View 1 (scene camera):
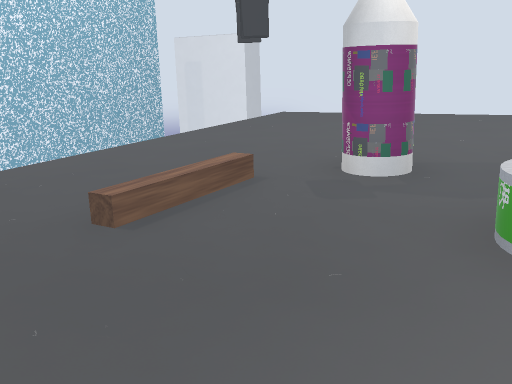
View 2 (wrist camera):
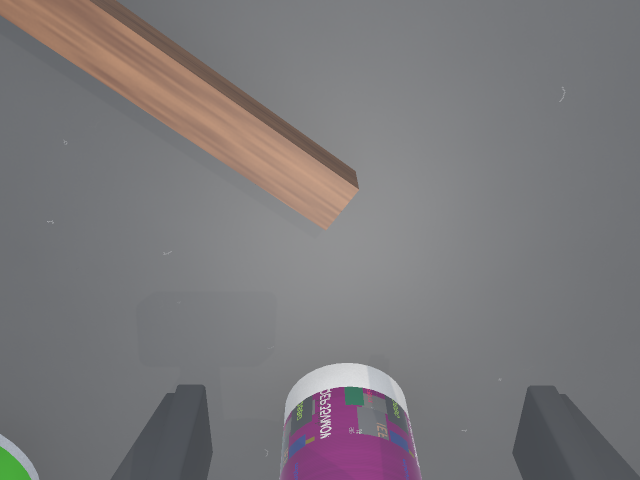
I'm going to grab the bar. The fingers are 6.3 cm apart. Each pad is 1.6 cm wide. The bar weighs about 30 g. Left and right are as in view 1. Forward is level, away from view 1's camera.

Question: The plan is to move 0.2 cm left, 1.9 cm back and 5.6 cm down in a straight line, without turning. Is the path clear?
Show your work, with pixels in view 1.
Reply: Path of the gripper's tip: (251, 40) to (251, 118)
Height above the table: 10.3 cm to 4.7 cm
Nothing is in the way.
Answer: Yes
